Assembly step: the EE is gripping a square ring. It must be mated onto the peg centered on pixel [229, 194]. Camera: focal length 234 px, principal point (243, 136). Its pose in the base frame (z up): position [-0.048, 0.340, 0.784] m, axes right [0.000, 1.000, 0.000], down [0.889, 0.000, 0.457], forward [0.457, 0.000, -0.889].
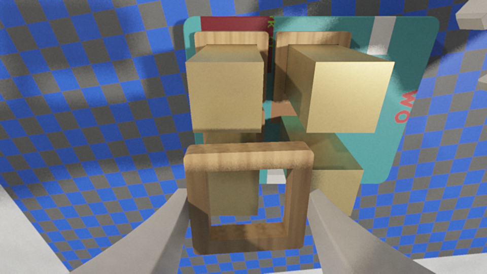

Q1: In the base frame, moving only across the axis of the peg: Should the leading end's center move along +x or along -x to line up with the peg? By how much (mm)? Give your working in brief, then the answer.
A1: Move right ≈ -6.6 mm, along [0.04, 1.00, 0.00]
Move farther from the camera ≈ 13.7 mm, along [1.00, -0.04, 0.00]
x: -6.6 × 0.04 + 13.7 × 1.0 = 13.4 mm
Answer: 13.4 mm +x
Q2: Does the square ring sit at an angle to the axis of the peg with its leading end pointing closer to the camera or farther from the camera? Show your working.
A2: If it were straight, the square ring would be seen about 41° from end-on
It's seen about 35° from end-on
Its rear end leans 41 - 35 = 6° closer to the camera, so its leading end points farther from the camera
Answer: Farther
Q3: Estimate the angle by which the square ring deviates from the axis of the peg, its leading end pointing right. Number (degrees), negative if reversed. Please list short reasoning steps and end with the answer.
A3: Leading end at (247, 193)
10 mm back along its center line: (250, 213)
If it were straight, that would be at (248, 216)
The difference has a component of 2.4 px right
At about 3.47 px/mm, that's 2.4 / 3.47 = 0.7 mm
Its rear end leans asin(0.7 / 10) = 4° that way, so its leading end points left
Answer: -4
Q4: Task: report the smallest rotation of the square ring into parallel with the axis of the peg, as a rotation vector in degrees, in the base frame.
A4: [4, 6, 0]
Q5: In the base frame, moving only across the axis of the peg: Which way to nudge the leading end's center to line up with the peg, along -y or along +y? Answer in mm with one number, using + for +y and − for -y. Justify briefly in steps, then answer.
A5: Move right ≈ -6.6 mm, along [0.04, 1.00, 0.00]
Move farther from the camera ≈ 13.7 mm, along [1.00, -0.04, 0.00]
y: -6.6 × 1.0 + 13.7 × -0.04 = -7.1 mm
Answer: -7.1
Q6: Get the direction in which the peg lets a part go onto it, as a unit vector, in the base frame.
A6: [0.00, 0.00, -1.00]
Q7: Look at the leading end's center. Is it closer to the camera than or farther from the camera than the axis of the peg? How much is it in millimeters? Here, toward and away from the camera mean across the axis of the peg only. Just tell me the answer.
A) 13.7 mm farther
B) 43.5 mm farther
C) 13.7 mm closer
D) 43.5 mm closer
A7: C
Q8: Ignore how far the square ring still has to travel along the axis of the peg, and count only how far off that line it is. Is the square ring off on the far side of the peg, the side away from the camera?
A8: No
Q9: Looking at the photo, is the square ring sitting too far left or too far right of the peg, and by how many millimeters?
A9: Too far right, 6.6 mm
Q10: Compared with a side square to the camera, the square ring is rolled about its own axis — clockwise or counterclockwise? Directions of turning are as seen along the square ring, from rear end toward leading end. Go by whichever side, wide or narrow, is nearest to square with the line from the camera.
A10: Clockwise
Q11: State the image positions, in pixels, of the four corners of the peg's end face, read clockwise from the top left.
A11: (197, 169), (259, 169), (257, 215), (202, 215)
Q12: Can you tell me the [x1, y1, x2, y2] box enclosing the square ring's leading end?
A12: [186, 140, 306, 239]
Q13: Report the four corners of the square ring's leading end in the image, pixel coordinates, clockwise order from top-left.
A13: (186, 144), (306, 140), (297, 233), (196, 239)
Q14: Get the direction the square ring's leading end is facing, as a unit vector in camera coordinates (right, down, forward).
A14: [-0.07, -0.36, 0.93]
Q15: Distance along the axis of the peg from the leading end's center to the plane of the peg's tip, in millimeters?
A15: 15.1 mm
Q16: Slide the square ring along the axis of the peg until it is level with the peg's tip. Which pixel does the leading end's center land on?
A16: (246, 167)
